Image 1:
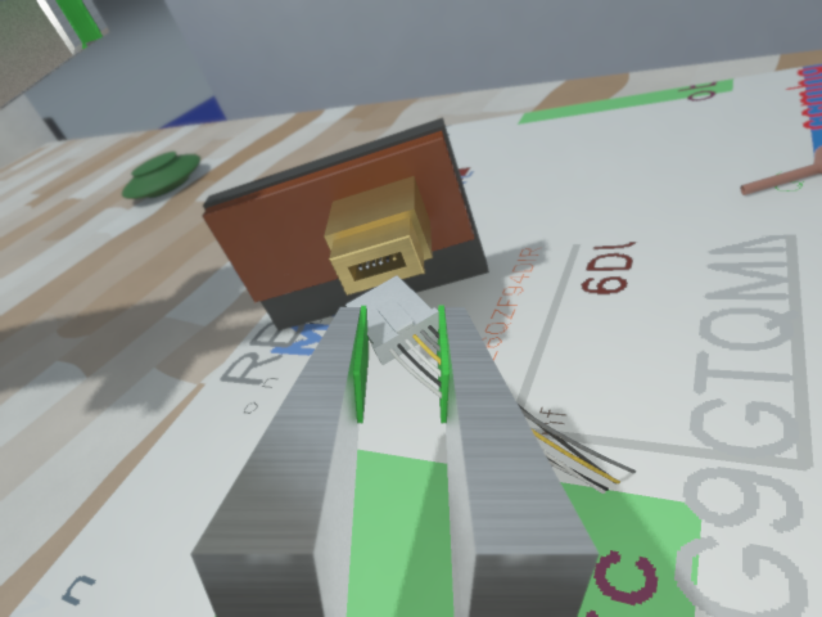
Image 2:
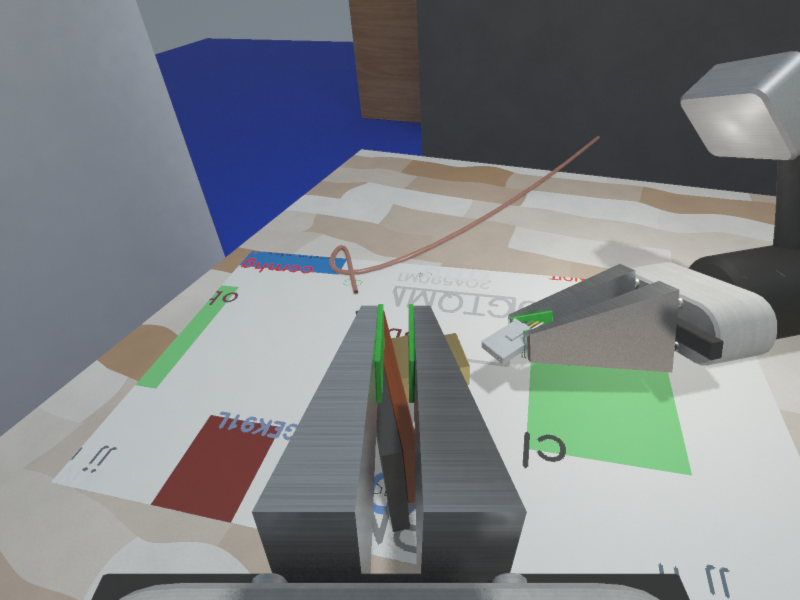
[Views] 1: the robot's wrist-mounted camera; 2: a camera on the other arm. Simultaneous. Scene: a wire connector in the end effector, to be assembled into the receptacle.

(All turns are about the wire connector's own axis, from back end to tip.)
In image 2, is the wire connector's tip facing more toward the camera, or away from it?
toward
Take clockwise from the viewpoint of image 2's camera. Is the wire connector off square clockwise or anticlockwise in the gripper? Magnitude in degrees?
clockwise, 22 degrees
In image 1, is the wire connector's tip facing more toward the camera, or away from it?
away
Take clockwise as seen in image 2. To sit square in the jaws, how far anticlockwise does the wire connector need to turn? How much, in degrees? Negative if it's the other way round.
22
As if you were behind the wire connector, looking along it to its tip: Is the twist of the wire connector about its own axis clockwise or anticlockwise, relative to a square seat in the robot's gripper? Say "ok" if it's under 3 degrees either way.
anticlockwise
